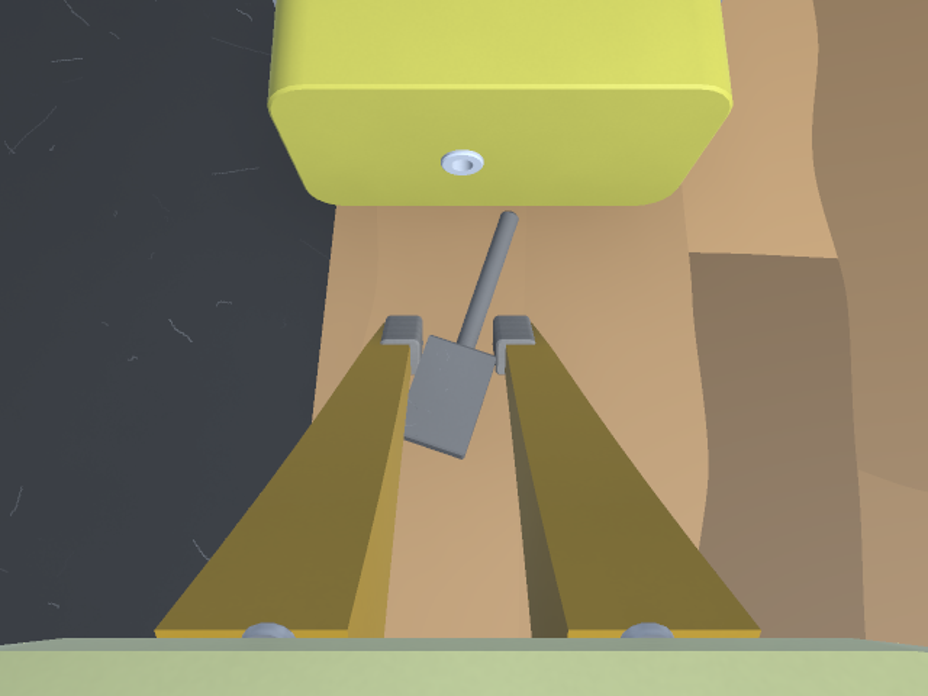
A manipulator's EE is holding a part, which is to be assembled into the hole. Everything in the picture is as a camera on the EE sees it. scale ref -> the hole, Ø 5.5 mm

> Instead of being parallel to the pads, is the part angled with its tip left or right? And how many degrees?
right, 19°

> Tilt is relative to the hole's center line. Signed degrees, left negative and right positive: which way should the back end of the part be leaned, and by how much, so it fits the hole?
+19°

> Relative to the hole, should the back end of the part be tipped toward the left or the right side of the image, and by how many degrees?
Toward the right side, 19 degrees

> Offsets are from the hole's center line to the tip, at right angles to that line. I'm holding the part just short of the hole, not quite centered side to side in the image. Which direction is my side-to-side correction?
Leftward.

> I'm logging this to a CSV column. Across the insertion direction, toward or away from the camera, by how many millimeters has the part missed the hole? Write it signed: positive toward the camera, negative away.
-12

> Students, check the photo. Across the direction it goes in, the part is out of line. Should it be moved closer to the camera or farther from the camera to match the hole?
Closer
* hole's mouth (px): (462, 165)
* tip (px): (510, 213)
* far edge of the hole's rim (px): (462, 171)
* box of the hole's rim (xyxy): [451, 159, 473, 171]
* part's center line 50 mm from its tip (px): (449, 392)
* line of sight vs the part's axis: 65°
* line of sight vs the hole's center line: 60°
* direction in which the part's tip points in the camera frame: [0.32, -0.92, 0.22]

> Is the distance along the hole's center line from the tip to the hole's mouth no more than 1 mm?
no
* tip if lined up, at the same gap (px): (462, 194)
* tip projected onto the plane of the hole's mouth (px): (510, 186)
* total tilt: 19°
